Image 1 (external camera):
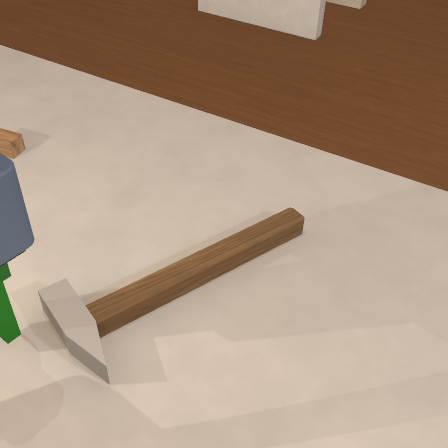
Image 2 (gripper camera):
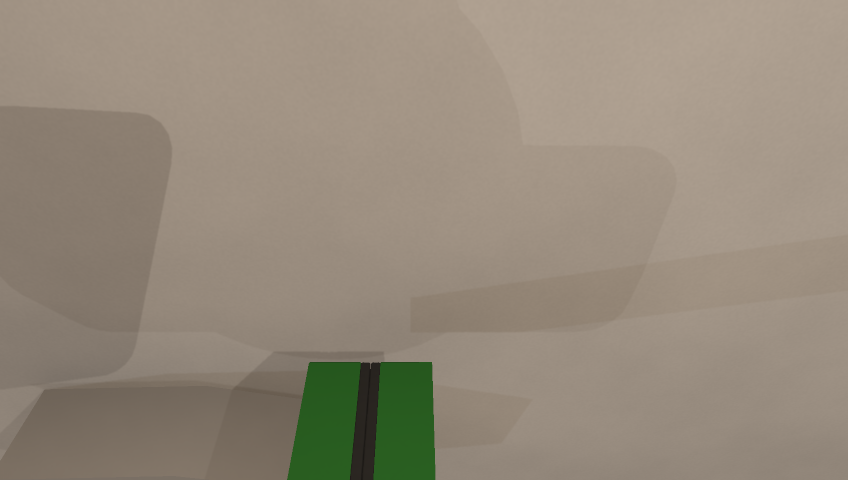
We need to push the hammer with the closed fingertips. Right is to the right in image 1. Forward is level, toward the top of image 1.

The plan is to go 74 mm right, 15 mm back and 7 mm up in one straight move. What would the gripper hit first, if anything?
The hammer
